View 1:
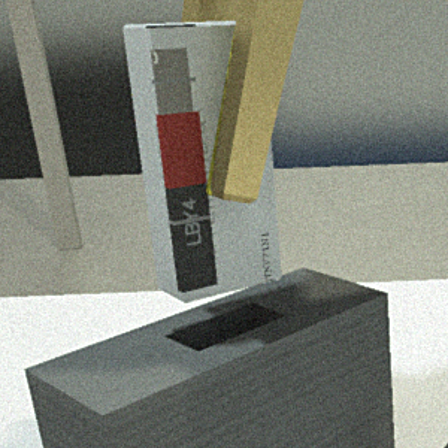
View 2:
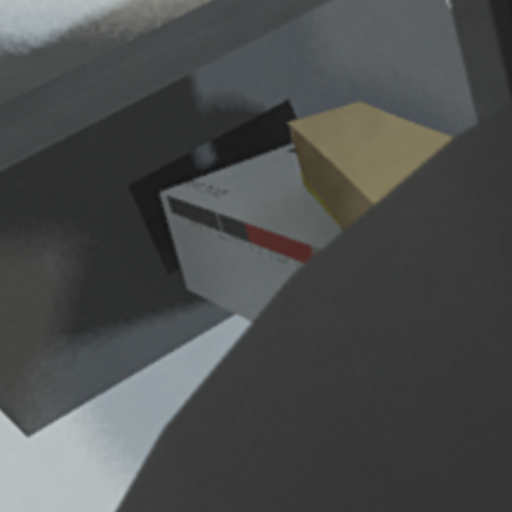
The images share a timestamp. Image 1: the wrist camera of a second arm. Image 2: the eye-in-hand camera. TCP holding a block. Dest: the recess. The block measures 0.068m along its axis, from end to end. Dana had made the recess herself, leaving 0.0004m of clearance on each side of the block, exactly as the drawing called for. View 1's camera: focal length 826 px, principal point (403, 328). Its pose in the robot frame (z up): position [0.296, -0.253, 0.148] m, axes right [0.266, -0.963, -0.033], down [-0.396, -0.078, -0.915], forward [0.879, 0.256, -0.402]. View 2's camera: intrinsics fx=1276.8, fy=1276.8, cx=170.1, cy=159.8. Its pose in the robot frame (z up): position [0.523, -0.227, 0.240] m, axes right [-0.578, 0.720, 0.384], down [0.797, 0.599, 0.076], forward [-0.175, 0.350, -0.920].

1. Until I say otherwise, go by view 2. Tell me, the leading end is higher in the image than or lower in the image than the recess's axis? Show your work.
Leading end at (261, 206), recess at (229, 186)
Gap along the axis ≈ 11.5 mm
Pushed straight in, it lands at (228, 198)
Its miss has a component of 12.8 px down in the image
Scale that way ≈ 6.32 px/mm
Offset = 12.8 / 6.32 = 2.0 mm
So: lower

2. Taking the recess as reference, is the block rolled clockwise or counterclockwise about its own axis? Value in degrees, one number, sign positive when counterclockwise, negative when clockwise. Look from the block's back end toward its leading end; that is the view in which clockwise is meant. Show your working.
Across its leading end, its midline runs from (249, 162) to (272, 250)
Matched to the recess, that would run from (243, 164) to (278, 248)
So it's rolled about 8° clockwise
So: -8

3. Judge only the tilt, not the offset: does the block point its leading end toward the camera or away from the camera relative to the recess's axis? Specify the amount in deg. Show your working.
Leading end at (261, 206)
20 mm back along its center line: (323, 226)
If it were straight, that would be at (327, 223)
The difference has a component of 2.5 px toward the camera
At about 6.42 px/mm, that's 2.5 / 6.42 = 0.4 mm
Its back end leans asin(0.4 / 20) = 1° that way, so its leading end points away from the camera
So: away, 1 degree

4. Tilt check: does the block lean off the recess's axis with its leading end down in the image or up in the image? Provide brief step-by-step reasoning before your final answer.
Leading end at (261, 206)
20 mm back along its center line: (323, 226)
If it were straight, that would be at (327, 223)
The difference has a component of 4.1 px down in the image
At about 7.38 px/mm, that's 4.1 / 7.38 = 0.6 mm
Its back end leans asin(0.6 / 20) = 2° that way, so its leading end points up in the image
So: up
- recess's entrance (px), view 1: (227, 325)
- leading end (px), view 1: (221, 284)
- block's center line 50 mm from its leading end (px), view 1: (201, 97)
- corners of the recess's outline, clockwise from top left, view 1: (163, 336), (252, 302), (287, 315), (198, 351)
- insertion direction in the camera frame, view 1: [0.03, 0.91, 0.40]
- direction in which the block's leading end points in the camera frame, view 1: [0.02, 0.93, 0.37]
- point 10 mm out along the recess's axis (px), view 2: (257, 192)
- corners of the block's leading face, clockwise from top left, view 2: (162, 194), (331, 132), (353, 218), (188, 284)
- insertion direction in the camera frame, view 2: [-0.38, -0.08, 0.92]
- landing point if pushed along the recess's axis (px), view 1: (226, 322)

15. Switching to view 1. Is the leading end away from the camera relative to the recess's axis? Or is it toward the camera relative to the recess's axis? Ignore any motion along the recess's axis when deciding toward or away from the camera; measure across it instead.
away
